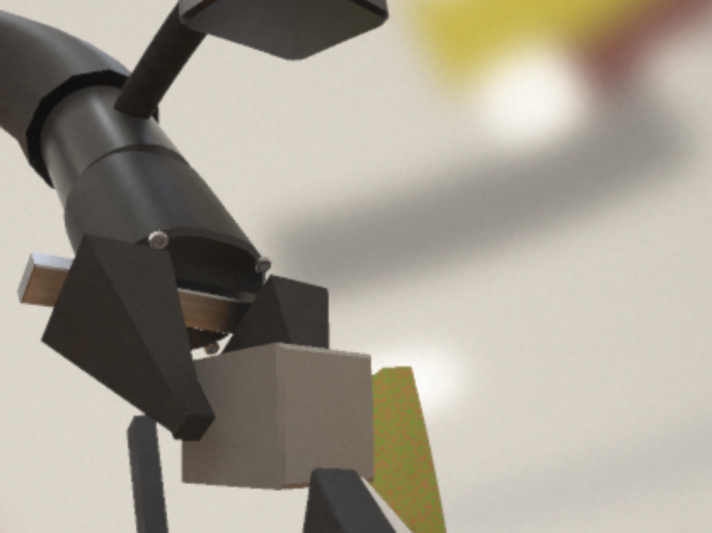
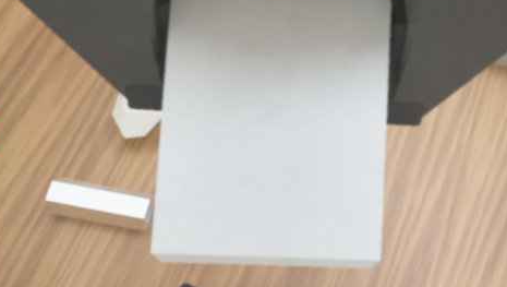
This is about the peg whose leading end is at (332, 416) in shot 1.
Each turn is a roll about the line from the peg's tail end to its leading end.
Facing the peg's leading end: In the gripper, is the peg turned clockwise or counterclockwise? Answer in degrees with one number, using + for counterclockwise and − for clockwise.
+2
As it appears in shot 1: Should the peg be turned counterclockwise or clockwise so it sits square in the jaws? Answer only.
Clockwise
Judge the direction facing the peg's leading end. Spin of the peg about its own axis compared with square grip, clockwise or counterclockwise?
Counterclockwise
